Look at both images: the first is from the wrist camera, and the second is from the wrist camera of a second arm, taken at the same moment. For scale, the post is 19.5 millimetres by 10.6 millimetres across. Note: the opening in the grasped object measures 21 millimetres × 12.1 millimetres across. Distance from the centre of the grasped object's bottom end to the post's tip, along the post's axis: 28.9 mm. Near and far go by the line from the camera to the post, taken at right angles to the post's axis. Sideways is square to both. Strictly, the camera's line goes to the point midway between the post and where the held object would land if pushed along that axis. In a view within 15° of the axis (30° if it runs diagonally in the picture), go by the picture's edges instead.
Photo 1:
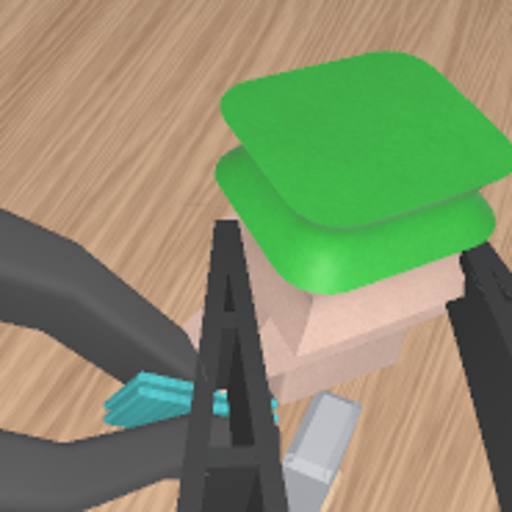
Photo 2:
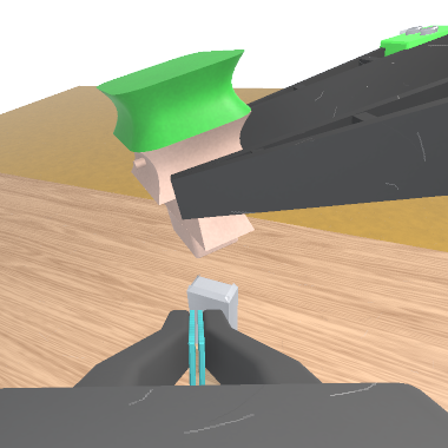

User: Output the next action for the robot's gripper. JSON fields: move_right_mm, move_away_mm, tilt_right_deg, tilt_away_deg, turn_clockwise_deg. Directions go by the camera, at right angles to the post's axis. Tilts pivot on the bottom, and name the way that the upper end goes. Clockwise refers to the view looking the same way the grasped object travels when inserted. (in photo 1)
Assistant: {"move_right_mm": 4.9, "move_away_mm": -0.4, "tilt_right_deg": 1, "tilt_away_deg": -9, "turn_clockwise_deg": -41}
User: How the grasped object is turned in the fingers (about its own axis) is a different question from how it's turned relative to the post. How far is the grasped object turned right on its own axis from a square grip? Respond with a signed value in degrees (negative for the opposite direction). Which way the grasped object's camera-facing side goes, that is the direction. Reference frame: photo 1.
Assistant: 19
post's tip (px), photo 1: [324, 430]
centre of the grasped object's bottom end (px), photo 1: [320, 352]
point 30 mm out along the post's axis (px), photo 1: [347, 358]
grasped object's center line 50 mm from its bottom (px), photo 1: [369, 128]
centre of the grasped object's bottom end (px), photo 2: [203, 234]
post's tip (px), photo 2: [212, 285]
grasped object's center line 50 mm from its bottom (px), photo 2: [163, 70]
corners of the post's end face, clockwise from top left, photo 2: [197, 273], [237, 283], [228, 299], [187, 287]
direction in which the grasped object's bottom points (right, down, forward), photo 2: [0.24, 0.74, 0.63]
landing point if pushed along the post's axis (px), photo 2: [207, 293]
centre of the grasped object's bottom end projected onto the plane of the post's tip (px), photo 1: [302, 422]
